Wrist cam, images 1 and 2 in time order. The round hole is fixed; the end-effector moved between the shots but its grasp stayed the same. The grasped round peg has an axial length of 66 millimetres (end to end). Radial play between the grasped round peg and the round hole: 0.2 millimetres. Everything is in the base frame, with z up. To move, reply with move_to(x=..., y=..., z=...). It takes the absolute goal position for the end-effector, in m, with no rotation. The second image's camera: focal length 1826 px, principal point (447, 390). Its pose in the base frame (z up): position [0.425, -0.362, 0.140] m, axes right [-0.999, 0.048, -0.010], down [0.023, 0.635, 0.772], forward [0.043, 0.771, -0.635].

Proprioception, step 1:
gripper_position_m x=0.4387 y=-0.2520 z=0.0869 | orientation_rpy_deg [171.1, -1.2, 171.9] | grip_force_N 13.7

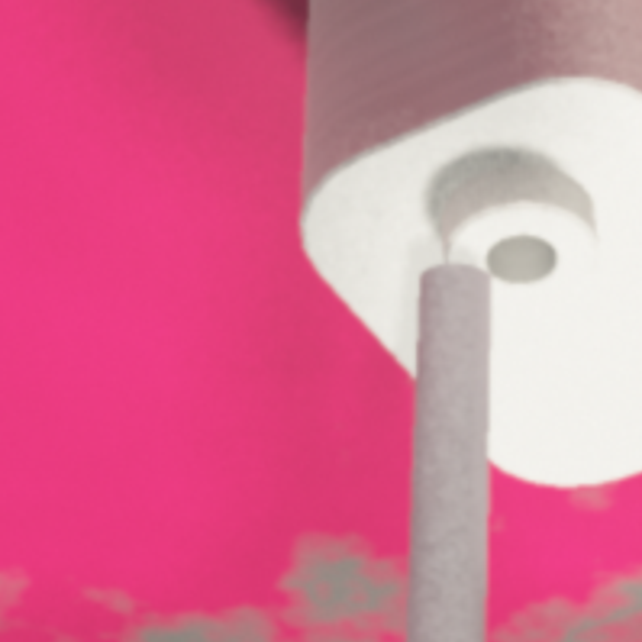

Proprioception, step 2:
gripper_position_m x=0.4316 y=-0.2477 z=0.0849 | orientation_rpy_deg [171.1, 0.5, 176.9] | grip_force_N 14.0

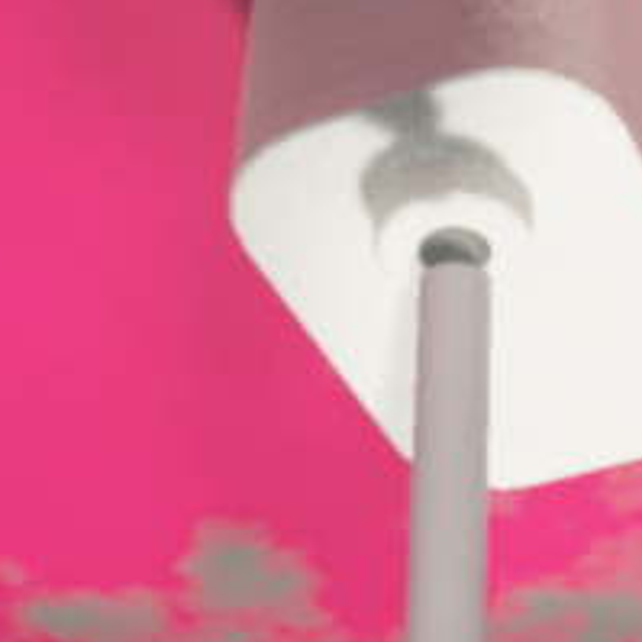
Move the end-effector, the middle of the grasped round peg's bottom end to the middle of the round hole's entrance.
move_to(x=0.4320, y=-0.2431, z=0.0777)
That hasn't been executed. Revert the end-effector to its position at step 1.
move_to(x=0.4387, y=-0.2520, z=0.0869)
